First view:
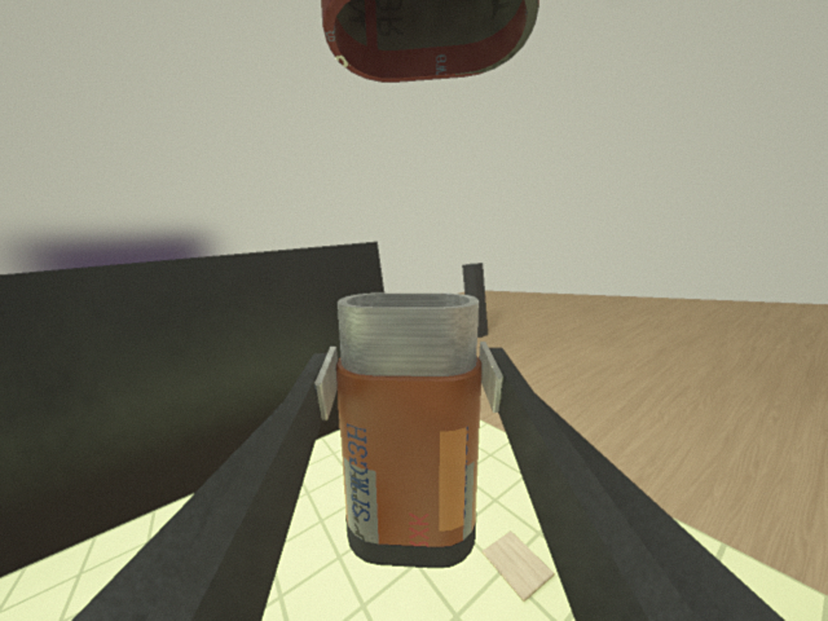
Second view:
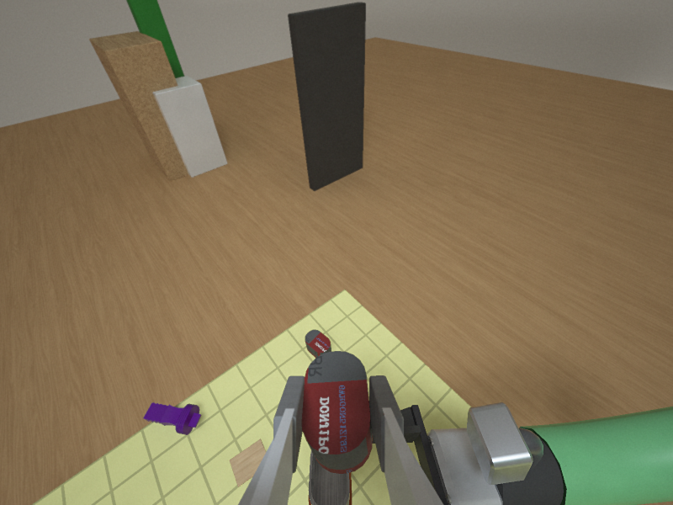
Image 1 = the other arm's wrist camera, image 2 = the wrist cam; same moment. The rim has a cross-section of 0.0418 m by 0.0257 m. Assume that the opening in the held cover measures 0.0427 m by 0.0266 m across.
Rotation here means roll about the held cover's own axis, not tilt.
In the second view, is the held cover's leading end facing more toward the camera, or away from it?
away
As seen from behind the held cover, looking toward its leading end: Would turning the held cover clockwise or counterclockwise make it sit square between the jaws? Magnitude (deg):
0°
